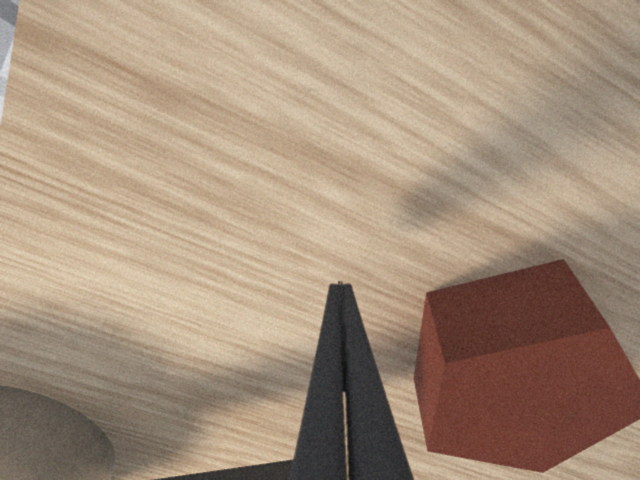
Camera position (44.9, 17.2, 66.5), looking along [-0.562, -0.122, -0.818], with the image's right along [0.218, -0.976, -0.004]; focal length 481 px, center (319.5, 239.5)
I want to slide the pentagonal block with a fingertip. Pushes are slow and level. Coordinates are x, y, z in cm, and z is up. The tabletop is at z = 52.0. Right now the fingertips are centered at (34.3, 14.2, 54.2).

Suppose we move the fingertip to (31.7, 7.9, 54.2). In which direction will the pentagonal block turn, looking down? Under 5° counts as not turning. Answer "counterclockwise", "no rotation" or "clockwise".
no rotation
